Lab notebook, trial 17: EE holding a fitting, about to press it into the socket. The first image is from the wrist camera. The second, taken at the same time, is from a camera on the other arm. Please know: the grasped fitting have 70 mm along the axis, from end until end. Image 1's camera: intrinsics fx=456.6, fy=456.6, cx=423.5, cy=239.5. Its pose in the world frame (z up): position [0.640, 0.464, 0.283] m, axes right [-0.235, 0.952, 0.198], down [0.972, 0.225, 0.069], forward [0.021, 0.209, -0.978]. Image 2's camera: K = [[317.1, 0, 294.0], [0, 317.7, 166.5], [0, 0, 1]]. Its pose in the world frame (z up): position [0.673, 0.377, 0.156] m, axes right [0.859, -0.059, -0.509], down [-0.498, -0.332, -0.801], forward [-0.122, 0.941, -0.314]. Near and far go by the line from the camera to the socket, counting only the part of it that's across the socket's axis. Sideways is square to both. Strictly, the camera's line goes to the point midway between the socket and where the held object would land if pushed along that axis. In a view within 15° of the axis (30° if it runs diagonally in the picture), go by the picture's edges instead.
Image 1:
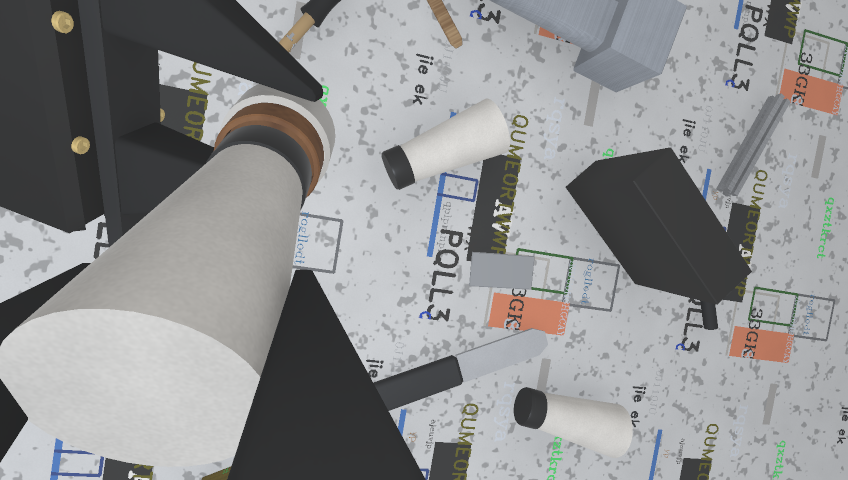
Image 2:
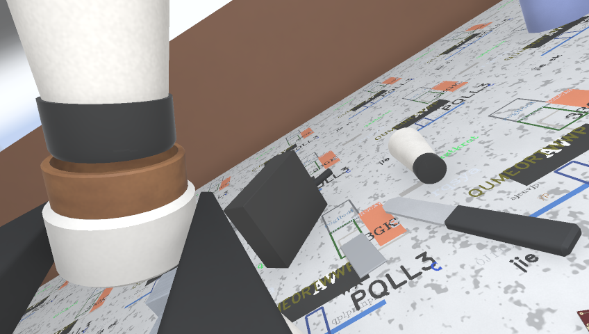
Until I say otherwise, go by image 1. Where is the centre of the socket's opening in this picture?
[267, 164]
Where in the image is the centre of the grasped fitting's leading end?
[265, 167]
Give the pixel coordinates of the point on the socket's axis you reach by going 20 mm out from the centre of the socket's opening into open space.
[246, 203]
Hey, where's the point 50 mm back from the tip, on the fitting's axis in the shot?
[195, 299]
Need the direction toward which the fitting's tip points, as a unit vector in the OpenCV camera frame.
[-0.04, -0.58, 0.81]
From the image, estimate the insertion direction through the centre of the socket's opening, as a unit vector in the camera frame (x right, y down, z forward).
[-0.04, -0.58, 0.81]
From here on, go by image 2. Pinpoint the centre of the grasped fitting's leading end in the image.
[117, 146]
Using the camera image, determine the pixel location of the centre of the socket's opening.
[118, 153]
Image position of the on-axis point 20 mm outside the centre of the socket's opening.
[103, 55]
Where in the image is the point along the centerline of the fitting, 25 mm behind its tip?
[97, 18]
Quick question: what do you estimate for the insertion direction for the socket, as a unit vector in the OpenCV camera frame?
[-0.03, 0.94, 0.33]
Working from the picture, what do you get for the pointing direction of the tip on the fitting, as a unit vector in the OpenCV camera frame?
[-0.03, 0.94, 0.33]
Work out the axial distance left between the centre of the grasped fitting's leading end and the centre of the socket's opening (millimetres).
1.6 mm
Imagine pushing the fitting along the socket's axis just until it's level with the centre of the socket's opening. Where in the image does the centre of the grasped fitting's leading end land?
[118, 153]
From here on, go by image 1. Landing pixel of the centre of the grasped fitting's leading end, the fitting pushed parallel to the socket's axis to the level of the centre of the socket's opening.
[267, 164]
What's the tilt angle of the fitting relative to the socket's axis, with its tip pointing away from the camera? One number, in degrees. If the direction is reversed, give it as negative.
0
